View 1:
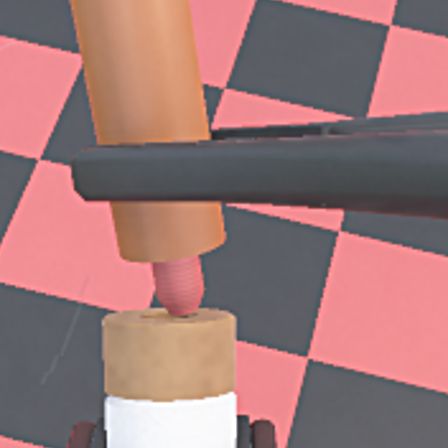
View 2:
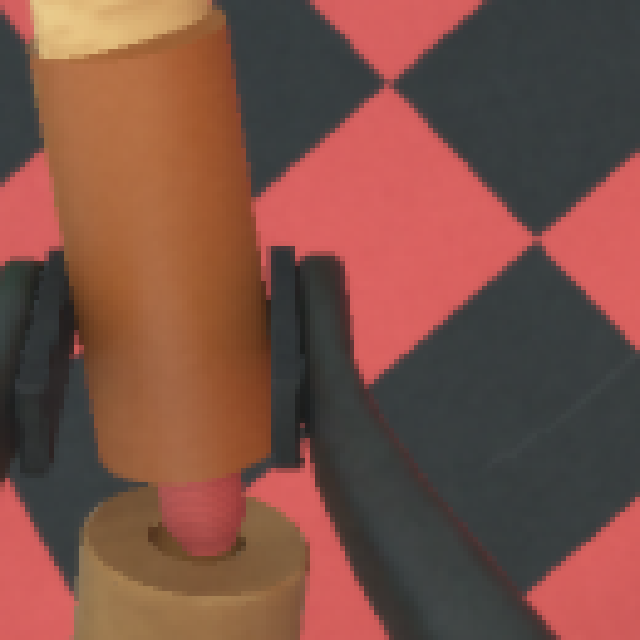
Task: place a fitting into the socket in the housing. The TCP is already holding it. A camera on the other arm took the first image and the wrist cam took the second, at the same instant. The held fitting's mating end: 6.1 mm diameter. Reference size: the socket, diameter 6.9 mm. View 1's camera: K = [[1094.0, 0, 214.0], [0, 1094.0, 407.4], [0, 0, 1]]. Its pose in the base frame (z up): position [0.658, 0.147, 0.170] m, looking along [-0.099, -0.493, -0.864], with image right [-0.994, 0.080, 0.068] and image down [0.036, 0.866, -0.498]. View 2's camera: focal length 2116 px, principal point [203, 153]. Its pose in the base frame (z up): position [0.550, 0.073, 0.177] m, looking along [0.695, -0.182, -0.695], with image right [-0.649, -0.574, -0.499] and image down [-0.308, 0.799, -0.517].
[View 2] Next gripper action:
Swing the fitting's tail end 14° right, pivoting on its tip. Move the fitting 0.0010 m left and 0.0017 m farther from the camera. Then guide it straight in.
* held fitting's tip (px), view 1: [183, 310]
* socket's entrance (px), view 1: [168, 315]
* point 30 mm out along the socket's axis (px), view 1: [162, 69]
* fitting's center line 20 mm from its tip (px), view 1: [156, 153]
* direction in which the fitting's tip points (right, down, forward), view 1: [0.15, 0.91, 0.39]
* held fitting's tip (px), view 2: [209, 543]
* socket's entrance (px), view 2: [196, 537]
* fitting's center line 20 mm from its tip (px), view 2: [168, 289]
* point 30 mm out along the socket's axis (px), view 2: [236, 151]
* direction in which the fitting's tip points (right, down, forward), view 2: [0.14, 0.94, 0.32]
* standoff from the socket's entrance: 0.0006 m
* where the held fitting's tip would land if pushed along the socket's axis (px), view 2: [208, 550]
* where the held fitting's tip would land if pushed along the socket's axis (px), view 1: [183, 315]
